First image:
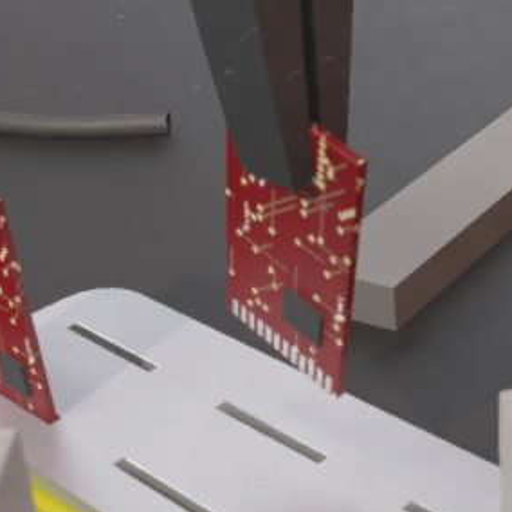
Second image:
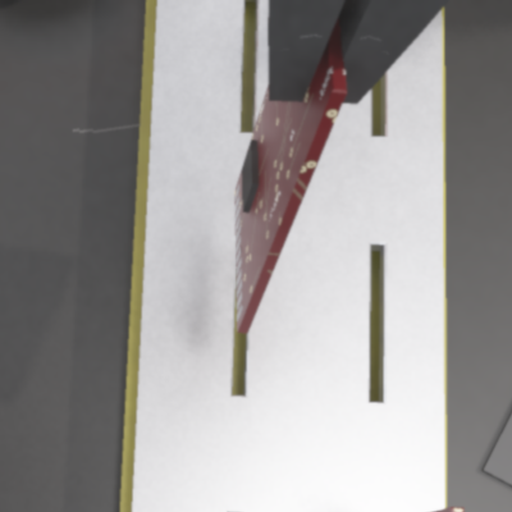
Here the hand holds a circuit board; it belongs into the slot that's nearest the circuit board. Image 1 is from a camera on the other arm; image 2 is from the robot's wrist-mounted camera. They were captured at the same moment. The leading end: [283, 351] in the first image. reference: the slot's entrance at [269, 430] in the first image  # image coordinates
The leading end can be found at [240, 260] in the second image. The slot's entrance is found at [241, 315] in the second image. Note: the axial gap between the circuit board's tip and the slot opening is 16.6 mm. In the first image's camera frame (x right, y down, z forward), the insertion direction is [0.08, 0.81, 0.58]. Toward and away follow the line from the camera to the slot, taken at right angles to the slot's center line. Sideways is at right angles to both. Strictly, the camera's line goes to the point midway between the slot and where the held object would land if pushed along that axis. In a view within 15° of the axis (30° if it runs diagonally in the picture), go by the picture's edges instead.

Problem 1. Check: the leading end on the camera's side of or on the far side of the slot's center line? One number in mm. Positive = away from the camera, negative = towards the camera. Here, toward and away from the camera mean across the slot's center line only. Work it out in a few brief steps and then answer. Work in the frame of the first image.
The first image: leading end at [283, 351], slot at [269, 430]
The second image: leading end at [240, 260], slot at [241, 315]
Let g be the gap along the axis, d the offset away from the first image's camera, and s the offset to the right in the first image
s ≈ 4.2 mm
In the first image it looks 12.5 mm out along the axis: 0.83 g + 0.56 d - 0.01 s = 12.5
In the second image it looks 7.8 mm out along the axis: 0.26 g - 0.91 d + 0.32 s = 7.8
Solving: g = 16.7 mm, d = -2.3 mm
=> -2.3

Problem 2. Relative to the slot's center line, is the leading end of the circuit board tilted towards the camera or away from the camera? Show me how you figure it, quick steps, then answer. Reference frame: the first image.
If it were straight, the circuit board would be seen about 60° from end-on
It's seen about 41° from end-on
Its top leans 60 - 41 = 19° towards the camera, so its leading end points away from the camera
=> away

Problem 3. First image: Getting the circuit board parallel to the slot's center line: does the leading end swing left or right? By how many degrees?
right, 6°

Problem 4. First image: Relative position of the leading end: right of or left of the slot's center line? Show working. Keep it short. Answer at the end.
Leading end at [283, 351], slot at [269, 430]
Gap along the axis ≈ 16.6 mm
Pushed straight in, it lands at [294, 434]
Its miss has a component of 24.2 px right
Scale that way ≈ 5.82 px/mm
Offset = 24.2 / 5.82 = 4.2 mm
=> right
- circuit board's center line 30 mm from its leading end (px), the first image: [290, 214]
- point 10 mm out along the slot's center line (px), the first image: [262, 381]
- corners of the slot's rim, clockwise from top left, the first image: [214, 406], [224, 400], [328, 455], [318, 462]
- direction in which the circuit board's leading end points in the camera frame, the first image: [-0.07, 0.60, 0.80]
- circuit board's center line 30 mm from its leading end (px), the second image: [290, 121]
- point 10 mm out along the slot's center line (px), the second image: [247, 300]
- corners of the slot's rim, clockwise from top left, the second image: [236, 238], [250, 239], [246, 395], [231, 394]
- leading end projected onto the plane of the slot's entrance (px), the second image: [231, 290]

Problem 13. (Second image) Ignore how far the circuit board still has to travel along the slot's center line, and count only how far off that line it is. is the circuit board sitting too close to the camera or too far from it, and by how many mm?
too far from the camera, 3.7 mm

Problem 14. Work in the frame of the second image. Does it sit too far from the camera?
Yes.
